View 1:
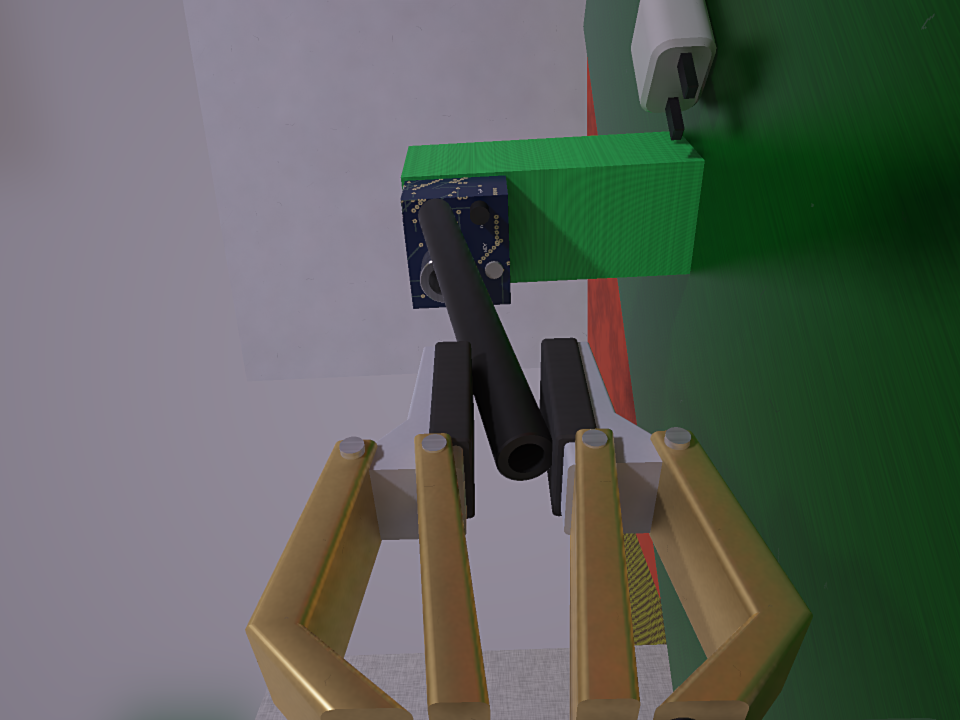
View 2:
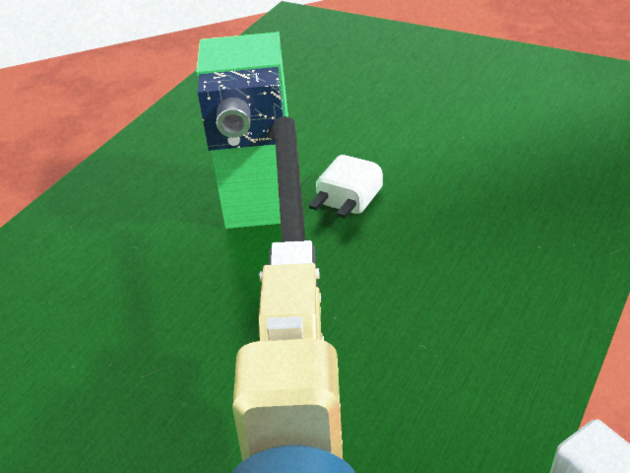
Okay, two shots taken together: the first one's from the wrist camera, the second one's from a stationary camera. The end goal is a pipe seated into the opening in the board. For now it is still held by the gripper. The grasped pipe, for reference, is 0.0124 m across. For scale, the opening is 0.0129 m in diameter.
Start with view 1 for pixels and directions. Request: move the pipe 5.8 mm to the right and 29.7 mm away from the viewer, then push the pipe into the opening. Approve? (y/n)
No. Tilt the pipe's rear end 10° to the left and 2° away from the viewer, pivoting on its tip. Then make that move, and slide it straight in.
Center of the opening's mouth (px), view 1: [445, 280]
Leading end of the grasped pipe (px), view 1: [435, 215]
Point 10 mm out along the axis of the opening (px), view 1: [444, 293]
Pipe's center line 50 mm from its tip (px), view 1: [458, 275]
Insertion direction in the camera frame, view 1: [0.00, -0.55, 0.83]
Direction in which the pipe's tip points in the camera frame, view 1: [-0.18, -0.53, 0.83]
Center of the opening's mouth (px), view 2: [233, 123]
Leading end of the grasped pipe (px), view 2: [284, 124]
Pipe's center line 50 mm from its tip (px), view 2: [289, 187]
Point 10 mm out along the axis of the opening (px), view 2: [232, 133]
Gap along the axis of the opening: 7.3 mm
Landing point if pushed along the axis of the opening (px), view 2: [284, 117]
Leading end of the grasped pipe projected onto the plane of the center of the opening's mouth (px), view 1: [436, 207]

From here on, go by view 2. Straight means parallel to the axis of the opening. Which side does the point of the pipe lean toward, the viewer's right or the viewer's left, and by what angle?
The viewer's left, 2°

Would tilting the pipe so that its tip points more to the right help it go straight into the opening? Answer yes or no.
yes

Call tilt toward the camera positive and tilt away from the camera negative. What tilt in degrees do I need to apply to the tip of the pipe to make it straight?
-10°

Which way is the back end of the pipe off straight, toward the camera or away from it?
Away from the camera, by 10°.
